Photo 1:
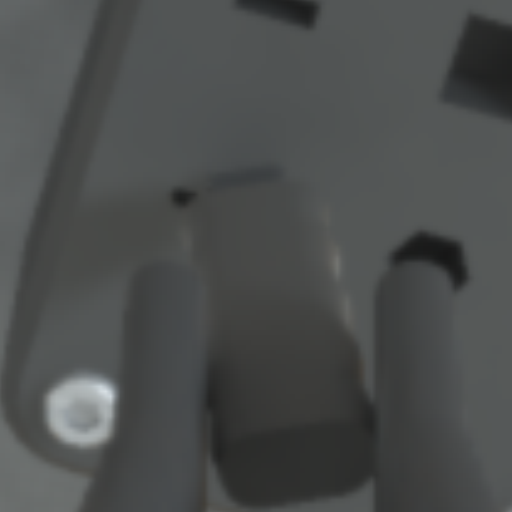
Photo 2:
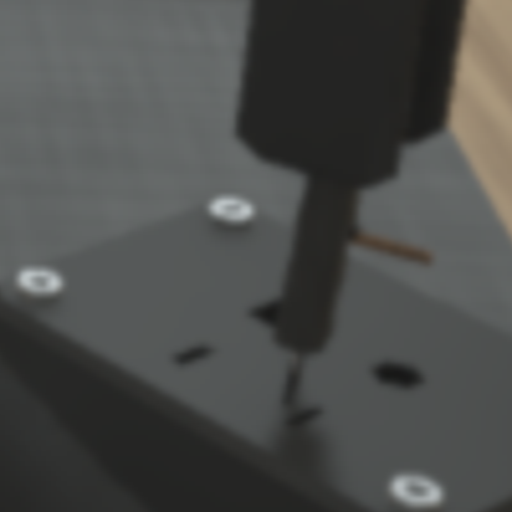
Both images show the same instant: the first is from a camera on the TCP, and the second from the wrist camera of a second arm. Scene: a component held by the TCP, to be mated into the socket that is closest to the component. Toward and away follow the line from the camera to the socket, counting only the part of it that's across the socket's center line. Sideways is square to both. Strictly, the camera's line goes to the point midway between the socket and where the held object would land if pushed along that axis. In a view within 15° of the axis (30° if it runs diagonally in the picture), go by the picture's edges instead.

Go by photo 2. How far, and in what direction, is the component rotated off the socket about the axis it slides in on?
25 degrees counterclockwise

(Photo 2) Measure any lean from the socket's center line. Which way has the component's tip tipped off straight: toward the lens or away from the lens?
Toward the lens, by 5°.

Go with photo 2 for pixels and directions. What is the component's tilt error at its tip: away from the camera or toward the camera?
The tip is off by 5° toward the camera.

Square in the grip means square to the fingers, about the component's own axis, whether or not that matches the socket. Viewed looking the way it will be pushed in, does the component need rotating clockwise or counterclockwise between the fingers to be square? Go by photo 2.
clockwise

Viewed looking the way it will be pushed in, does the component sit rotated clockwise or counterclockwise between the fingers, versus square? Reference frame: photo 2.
counterclockwise

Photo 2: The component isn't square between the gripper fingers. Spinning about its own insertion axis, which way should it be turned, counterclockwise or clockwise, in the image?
clockwise

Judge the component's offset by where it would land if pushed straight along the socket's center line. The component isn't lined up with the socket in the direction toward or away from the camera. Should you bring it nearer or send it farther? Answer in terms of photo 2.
Nearer

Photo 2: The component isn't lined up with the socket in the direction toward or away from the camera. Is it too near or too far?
Too far

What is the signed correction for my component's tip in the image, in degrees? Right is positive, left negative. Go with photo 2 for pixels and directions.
3°

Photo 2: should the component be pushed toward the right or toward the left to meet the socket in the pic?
toward the right

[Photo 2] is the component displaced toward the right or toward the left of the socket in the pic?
toward the left
